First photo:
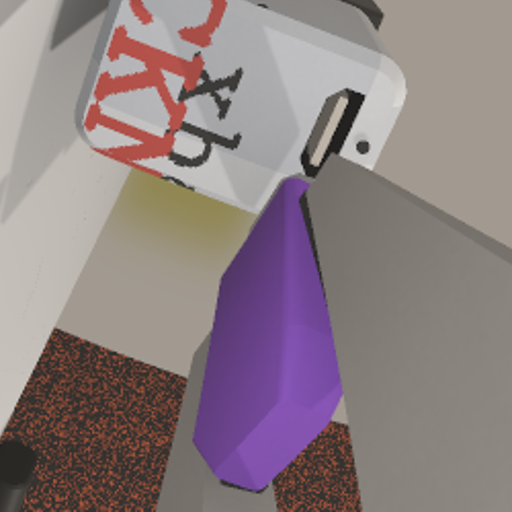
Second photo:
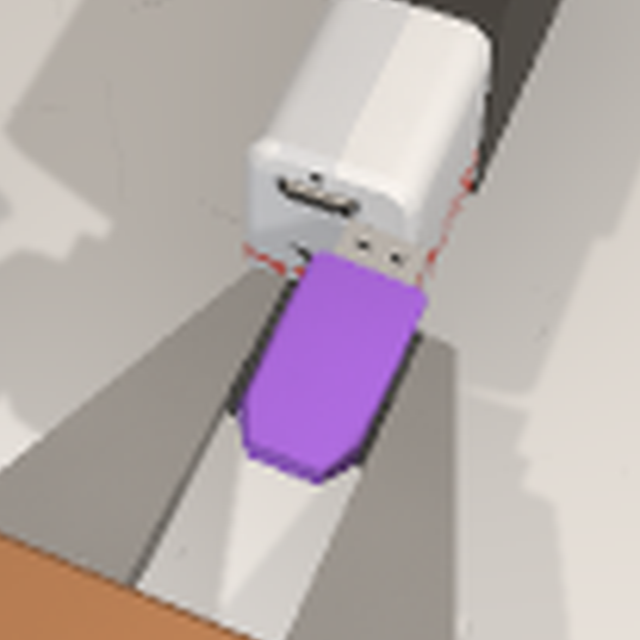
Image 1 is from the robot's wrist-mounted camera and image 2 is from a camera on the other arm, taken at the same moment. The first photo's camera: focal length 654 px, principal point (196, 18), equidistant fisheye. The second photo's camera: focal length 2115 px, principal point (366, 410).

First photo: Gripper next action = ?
Turn the held connector 7° counterclockwise, as seen from its back end. Shift the held connector 8.2 mm right and 10.7 mm toward the camera. Then push it straight in.
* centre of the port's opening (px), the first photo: (329, 134)
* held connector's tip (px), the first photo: (278, 210)
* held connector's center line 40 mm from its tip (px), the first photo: (271, 405)
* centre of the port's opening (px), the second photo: (316, 198)
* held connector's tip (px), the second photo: (387, 240)
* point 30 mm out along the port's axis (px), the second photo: (247, 338)
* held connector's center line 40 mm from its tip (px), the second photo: (298, 434)
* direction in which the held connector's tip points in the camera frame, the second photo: [0.35, -0.78, 0.51]
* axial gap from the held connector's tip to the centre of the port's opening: 1.9 mm
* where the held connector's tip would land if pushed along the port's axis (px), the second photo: (391, 232)
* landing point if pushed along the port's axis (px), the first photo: (278, 204)
